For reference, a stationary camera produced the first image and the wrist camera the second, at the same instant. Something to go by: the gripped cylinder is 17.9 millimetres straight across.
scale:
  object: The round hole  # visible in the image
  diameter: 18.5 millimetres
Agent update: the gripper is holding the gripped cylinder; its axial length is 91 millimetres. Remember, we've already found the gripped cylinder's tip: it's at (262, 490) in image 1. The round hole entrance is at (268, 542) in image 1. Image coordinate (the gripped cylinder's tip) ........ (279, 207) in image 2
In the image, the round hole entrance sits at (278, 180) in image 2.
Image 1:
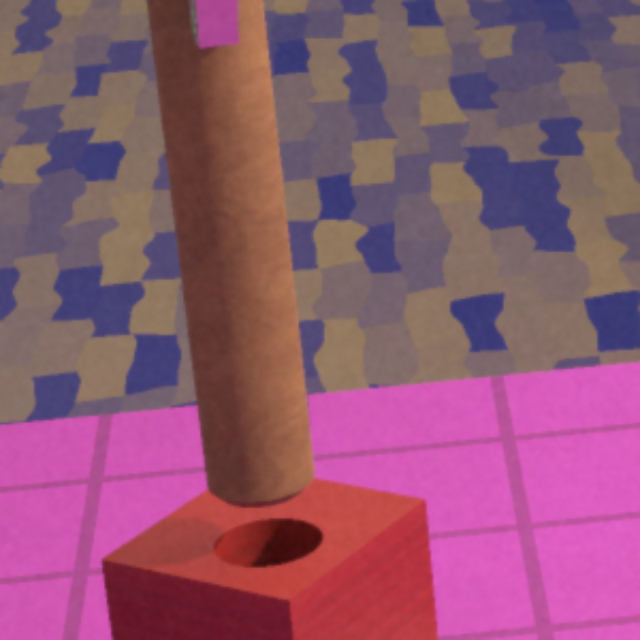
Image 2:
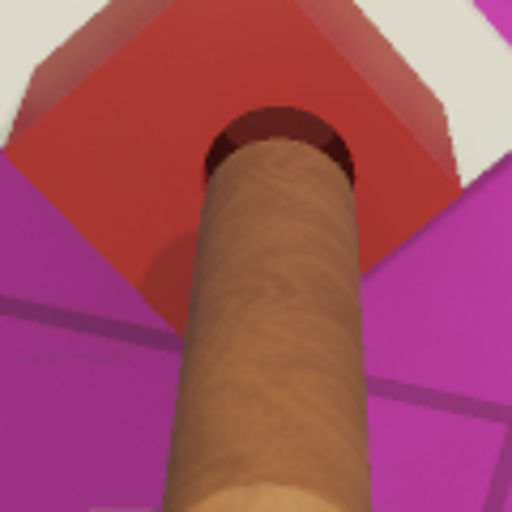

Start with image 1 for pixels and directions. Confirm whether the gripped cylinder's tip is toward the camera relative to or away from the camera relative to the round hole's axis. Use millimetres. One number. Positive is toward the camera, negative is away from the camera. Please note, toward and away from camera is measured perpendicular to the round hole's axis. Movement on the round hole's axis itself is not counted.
0.1

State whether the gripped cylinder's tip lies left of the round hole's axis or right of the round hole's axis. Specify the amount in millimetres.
0.0 mm
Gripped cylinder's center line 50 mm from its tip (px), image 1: (229, 207)
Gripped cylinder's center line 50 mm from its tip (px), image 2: (272, 384)
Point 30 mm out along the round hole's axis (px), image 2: (277, 270)
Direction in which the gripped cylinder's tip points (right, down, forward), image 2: [0.00, -0.43, 0.90]
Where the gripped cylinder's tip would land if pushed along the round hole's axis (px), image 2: (279, 180)
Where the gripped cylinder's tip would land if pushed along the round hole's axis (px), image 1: (268, 542)

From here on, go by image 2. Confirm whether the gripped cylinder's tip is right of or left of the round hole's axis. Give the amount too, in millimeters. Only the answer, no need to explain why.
Right, 0.1 mm

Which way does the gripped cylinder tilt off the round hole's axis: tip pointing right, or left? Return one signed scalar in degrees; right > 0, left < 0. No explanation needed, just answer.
1

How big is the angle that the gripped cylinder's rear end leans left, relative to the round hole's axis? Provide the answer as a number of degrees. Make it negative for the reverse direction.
1
